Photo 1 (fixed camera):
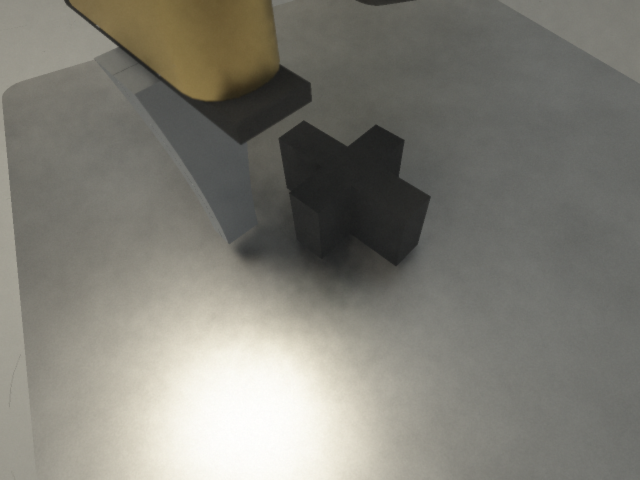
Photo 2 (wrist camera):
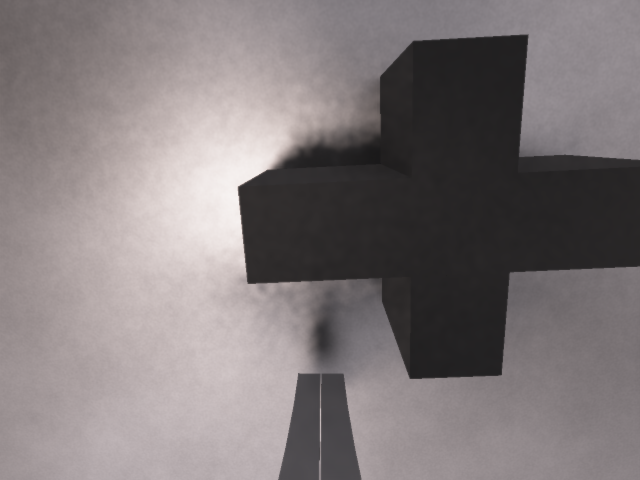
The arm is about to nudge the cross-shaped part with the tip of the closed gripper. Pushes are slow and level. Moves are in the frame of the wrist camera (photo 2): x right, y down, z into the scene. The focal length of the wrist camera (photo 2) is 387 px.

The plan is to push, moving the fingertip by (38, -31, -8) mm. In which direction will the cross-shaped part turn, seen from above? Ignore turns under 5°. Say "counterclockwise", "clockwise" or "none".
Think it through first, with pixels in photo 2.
The push goes from (320, 398) to (482, 281).
In photo 2, it goes mostly right.
The center of mass is at (433, 208). Projected to the push's height, it's at (428, 205).
The push's line passes below the center of mass.
Pushing right, below the center of mass, turns it counterclockwise.
Answer: counterclockwise
